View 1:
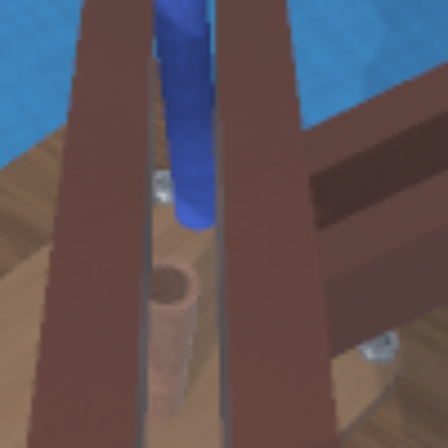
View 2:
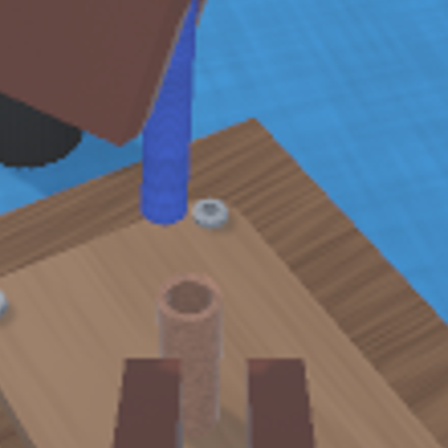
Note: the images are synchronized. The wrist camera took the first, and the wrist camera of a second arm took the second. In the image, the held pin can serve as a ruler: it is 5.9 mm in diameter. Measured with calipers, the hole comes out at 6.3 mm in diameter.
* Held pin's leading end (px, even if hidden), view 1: [199, 214]
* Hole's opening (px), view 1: [165, 283]
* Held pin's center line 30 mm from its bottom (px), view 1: [183, 40]
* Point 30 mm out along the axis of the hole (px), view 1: [184, 133]
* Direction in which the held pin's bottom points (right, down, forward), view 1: [0.07, 0.75, 0.65]
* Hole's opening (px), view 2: [189, 296]
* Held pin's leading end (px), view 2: [163, 214]
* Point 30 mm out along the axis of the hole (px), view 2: [189, 134]
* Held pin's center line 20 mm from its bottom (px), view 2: [168, 78]
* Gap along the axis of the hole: 18.2 mm
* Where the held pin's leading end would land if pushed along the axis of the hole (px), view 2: [166, 306]
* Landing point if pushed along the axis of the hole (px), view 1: [187, 300]

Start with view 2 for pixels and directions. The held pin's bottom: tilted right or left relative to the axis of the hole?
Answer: Left

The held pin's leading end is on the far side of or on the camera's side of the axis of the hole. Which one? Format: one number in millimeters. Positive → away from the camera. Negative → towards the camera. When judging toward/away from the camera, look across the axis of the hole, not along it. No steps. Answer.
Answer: -1.9

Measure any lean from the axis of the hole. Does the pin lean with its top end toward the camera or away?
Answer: away

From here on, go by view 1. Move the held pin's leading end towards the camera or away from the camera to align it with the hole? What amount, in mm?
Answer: Away, 2.2 mm

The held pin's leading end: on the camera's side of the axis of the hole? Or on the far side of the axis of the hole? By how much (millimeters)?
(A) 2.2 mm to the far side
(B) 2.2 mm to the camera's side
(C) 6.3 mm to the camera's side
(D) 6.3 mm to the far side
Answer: B
